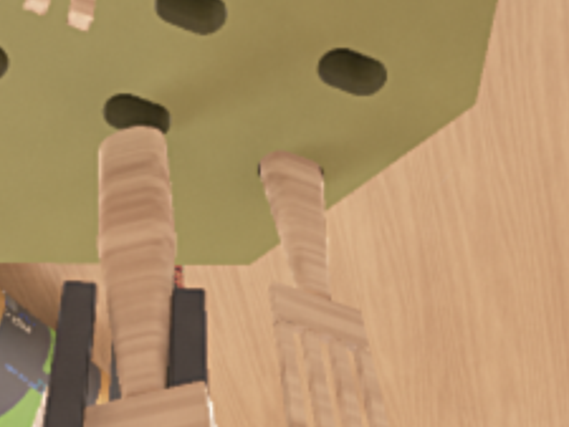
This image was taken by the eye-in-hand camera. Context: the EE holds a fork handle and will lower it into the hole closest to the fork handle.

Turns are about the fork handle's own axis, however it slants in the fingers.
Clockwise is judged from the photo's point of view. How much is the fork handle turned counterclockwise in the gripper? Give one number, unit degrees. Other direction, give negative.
18
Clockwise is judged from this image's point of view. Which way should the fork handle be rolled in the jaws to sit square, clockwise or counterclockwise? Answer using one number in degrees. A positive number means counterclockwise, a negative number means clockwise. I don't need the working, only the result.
-18
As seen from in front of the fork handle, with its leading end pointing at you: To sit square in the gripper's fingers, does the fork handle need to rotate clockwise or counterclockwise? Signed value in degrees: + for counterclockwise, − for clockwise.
18
